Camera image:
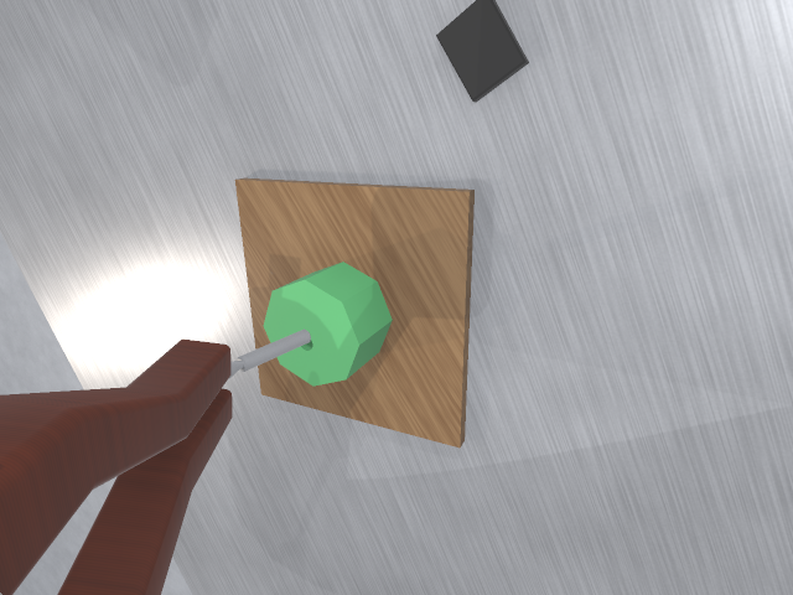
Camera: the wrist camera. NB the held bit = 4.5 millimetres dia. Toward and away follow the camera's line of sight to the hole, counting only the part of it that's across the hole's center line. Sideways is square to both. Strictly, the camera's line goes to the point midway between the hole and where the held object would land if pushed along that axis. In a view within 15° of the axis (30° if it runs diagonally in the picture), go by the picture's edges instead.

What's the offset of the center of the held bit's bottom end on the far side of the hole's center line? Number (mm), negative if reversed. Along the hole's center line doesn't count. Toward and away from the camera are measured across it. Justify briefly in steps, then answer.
Leading end at (306, 335), hole at (305, 343)
Gap along the axis ≈ 11.0 mm
Pushed straight in, it lands at (326, 323)
Its miss has a component of 27.8 px towards the camera
Scale that way ≈ 2.23 px/mm
Offset = 27.8 / 2.23 = 12.5 mm
So: -12.5
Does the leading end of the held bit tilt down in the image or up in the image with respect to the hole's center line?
Down
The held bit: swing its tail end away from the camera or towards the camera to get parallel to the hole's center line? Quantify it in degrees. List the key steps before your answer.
Leading end at (306, 335)
20 mm back along its center line: (254, 358)
If it were straight, that would be at (264, 361)
The difference has a component of 8.3 px away from the camera
At about 2.43 px/mm, that's 8.3 / 2.43 = 3.4 mm
Its tail end leans asin(3.4 / 20) = 10° that way, so its leading end points towards the camera
So: Towards, 10 deg
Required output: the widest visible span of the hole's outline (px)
16 px
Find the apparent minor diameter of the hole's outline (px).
12 px
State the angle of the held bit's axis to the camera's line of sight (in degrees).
53 deg
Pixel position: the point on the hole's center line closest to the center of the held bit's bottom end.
(286, 355)
